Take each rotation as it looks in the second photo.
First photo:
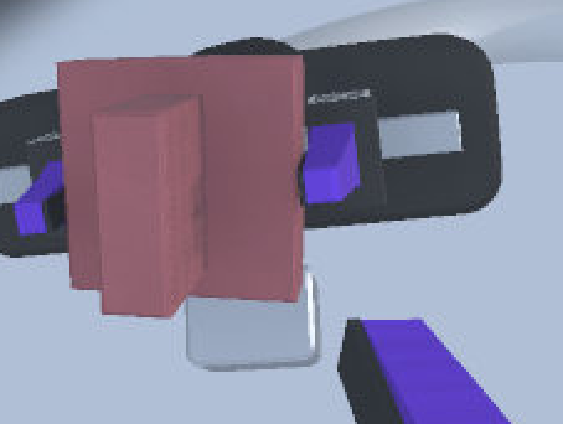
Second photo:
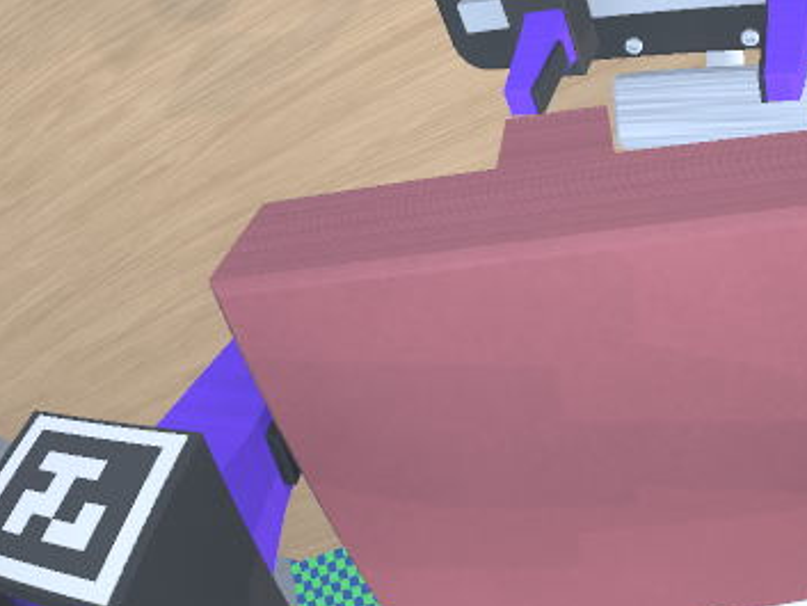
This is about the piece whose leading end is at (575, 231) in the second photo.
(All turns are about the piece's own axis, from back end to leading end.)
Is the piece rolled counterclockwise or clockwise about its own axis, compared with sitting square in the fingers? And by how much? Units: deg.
Counterclockwise, 8 degrees

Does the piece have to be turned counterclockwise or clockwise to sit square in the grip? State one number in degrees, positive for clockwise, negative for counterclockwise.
8
